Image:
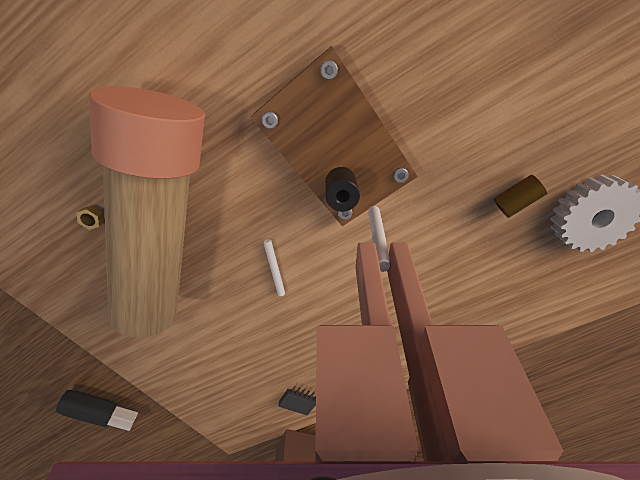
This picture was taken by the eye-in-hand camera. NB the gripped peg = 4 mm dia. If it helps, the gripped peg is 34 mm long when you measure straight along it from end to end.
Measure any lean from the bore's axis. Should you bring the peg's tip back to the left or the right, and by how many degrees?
The left, 3.1°

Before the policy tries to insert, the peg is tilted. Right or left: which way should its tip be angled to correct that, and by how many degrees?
Left, 3.1 degrees

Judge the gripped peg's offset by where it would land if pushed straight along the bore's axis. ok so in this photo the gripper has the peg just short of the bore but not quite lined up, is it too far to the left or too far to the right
too far to the right
